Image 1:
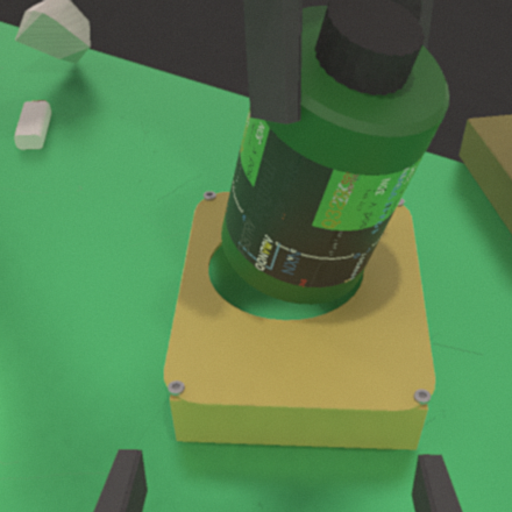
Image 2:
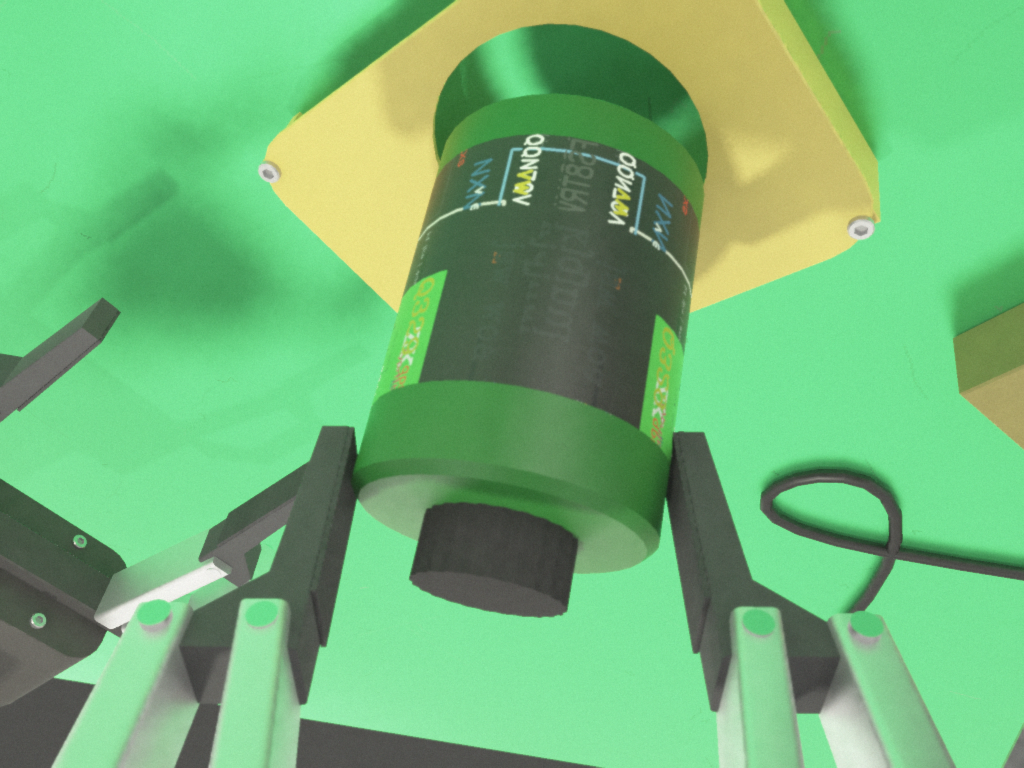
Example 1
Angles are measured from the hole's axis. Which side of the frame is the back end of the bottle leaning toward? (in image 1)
Right
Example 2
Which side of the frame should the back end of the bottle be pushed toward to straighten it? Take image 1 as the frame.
Left
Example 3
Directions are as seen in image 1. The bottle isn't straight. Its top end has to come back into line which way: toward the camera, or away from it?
away
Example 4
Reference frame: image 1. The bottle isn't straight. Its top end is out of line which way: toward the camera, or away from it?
toward
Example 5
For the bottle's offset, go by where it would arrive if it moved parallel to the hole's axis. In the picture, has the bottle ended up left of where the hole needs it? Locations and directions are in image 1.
No
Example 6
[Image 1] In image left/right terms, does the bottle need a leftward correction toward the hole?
Yes
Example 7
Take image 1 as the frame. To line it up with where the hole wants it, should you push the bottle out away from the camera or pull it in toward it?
Pull in
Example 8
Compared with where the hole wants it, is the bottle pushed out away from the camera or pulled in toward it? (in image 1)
Pushed out
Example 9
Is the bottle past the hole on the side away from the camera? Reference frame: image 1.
Yes
